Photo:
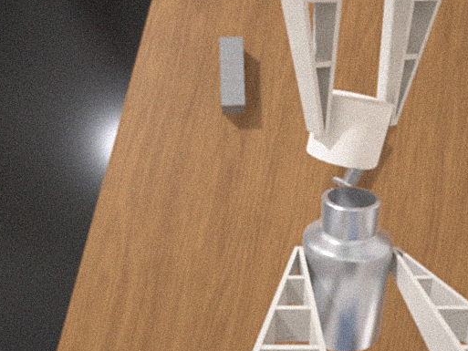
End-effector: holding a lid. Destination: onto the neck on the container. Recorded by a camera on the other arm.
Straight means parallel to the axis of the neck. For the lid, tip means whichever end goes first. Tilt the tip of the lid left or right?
Right

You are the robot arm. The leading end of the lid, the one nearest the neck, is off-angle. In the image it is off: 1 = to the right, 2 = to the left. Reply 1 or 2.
2

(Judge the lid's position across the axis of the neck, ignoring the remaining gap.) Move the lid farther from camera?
No

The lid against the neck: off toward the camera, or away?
away

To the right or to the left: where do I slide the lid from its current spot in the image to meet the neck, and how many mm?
To the right, 4.8 mm

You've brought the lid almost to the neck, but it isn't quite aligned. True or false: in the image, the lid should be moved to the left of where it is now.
False

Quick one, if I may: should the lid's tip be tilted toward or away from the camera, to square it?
Away

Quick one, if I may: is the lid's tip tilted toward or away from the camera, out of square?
Toward

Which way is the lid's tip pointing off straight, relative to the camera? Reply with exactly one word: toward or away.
toward
